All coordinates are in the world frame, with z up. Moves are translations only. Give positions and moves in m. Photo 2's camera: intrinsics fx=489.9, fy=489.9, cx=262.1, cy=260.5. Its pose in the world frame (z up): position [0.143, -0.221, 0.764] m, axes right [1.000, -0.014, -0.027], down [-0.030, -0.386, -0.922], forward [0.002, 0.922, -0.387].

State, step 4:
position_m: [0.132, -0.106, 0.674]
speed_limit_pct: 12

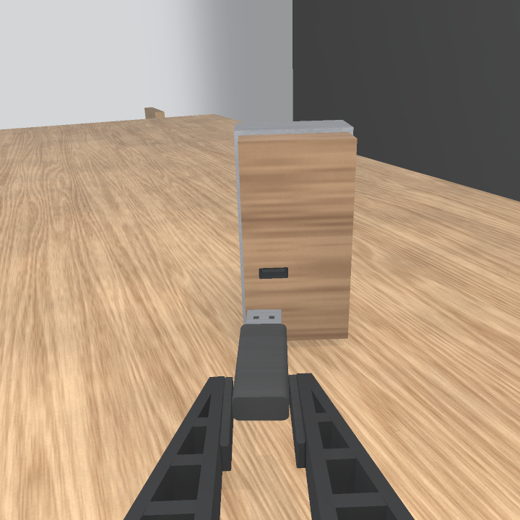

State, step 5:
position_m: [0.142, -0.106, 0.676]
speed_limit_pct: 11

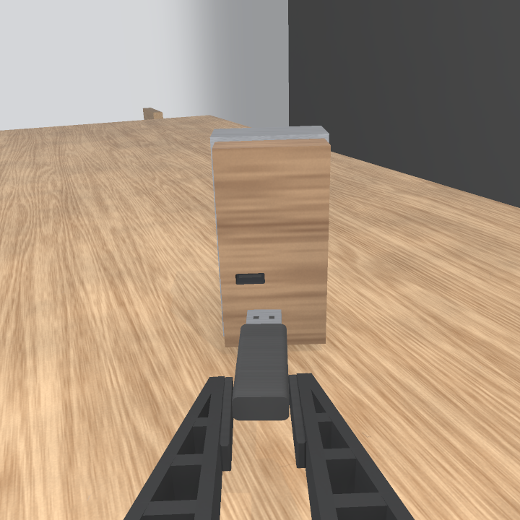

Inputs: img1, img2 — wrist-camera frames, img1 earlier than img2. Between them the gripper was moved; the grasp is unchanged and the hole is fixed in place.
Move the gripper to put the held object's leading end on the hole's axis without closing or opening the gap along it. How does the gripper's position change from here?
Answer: [-0.005, 0.000, -0.004]

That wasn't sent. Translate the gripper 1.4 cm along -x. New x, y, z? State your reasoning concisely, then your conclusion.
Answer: Now at [0.142, -0.106, 0.676]
Move by [-0.014, 0.000, 0.000]
x: 0.142 - 0.014 = 0.128
y: -0.106 + 0.000 = -0.106
z: 0.676 + 0.000 = 0.676
Answer: [0.128, -0.106, 0.676]

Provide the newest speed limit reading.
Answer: 11%

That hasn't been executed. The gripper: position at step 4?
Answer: [0.132, -0.106, 0.674]
